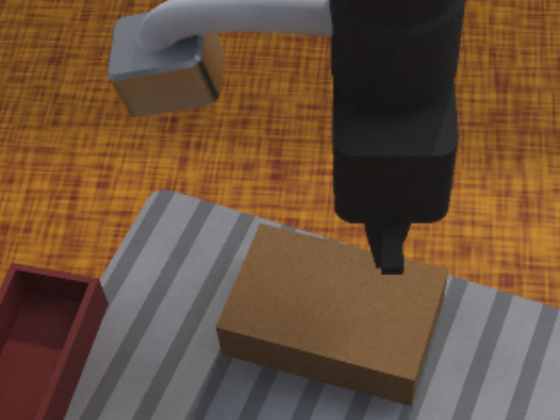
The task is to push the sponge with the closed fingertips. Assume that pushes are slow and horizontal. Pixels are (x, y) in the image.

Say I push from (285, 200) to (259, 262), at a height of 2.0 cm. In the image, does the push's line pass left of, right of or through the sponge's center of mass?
Left of it

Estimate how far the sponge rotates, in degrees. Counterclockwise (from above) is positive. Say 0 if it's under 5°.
18
